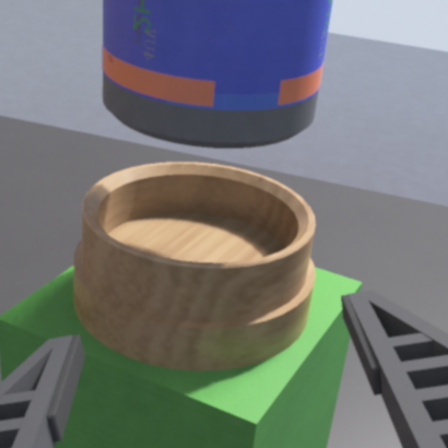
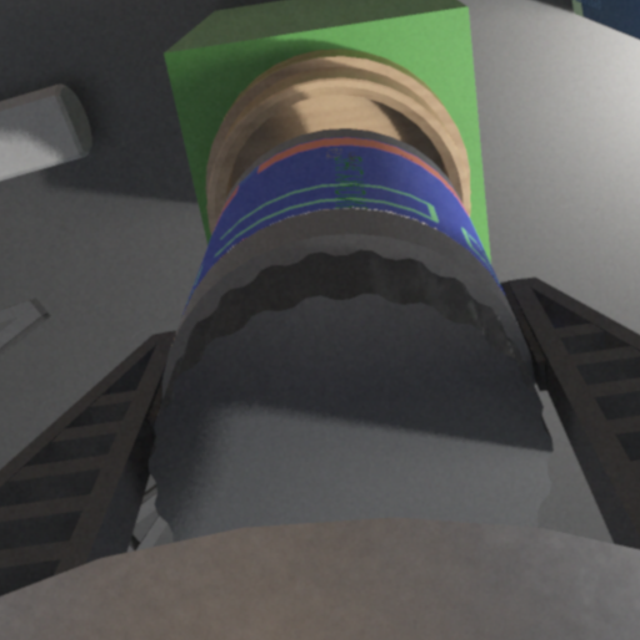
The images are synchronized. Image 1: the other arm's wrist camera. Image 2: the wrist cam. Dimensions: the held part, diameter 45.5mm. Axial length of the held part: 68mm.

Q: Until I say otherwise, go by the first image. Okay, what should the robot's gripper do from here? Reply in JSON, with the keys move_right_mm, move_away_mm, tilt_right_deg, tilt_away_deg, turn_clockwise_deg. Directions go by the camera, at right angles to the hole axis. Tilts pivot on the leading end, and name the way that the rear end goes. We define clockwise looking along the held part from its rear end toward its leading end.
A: {"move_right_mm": -0.2, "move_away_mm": -0.5, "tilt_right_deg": 0, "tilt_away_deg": 0, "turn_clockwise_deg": 0}
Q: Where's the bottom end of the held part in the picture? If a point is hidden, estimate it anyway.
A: (208, 112)
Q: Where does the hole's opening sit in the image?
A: (199, 207)
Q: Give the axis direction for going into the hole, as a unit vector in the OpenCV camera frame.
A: [-0.09, 0.84, 0.53]
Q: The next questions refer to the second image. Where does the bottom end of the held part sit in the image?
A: (343, 250)
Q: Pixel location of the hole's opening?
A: (339, 211)
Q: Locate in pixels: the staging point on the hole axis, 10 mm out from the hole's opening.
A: (339, 227)
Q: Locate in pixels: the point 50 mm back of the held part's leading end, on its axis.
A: (348, 391)
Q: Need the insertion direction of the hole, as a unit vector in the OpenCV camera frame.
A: [-0.02, -0.39, 0.92]
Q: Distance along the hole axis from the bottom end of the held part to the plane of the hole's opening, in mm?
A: 22.6 mm
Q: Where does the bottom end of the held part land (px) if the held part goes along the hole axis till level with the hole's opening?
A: (341, 210)
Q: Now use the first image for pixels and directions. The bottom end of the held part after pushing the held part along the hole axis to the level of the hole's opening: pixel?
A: (200, 206)
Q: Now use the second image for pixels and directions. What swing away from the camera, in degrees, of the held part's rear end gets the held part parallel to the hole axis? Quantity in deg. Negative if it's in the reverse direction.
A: 0.0
